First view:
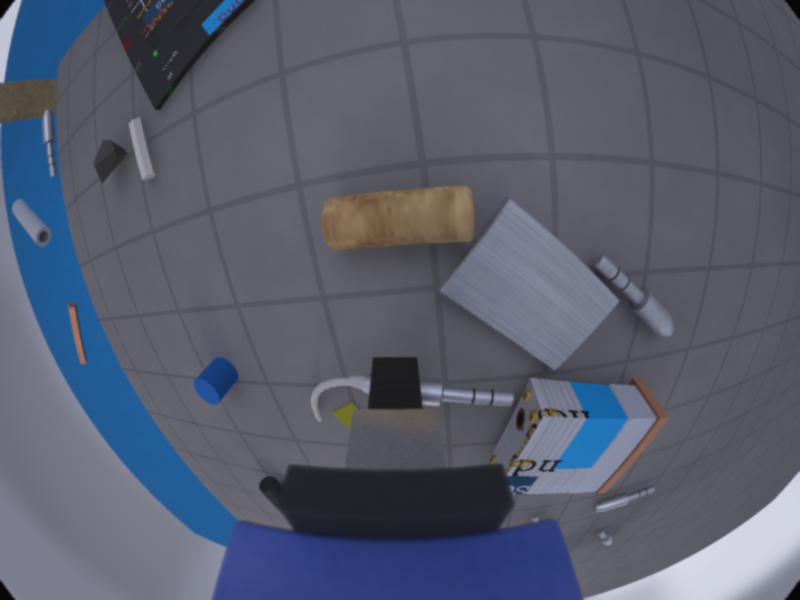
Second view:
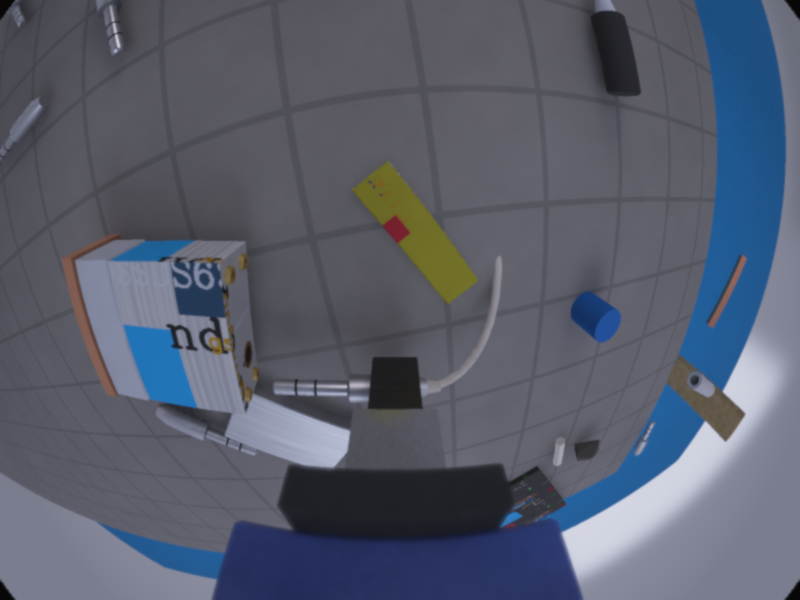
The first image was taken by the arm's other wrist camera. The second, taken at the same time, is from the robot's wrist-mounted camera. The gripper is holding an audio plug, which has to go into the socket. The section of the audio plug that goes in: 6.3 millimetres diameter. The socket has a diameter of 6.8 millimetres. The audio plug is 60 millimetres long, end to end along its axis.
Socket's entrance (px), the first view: (520, 419)
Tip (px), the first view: (512, 398)
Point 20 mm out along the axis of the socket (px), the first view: (477, 414)
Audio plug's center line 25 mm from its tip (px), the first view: (452, 394)
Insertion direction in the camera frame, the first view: [0.99, 0.16, -0.05]
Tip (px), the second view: (273, 386)
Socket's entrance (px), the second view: (248, 354)
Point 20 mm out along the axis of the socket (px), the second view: (299, 358)
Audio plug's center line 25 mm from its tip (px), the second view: (336, 388)
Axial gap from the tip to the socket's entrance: 9 mm
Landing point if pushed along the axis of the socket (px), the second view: (251, 384)
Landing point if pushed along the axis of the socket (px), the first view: (532, 400)
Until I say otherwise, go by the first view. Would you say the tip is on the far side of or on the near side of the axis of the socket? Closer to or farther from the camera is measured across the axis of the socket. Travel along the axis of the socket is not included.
Near side
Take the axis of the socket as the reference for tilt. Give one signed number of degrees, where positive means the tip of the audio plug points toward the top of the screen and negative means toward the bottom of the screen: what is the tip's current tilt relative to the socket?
2
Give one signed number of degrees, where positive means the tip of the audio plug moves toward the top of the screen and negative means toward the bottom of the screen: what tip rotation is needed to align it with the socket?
-2
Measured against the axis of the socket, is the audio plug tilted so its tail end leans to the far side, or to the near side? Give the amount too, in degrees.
Far side, 1°
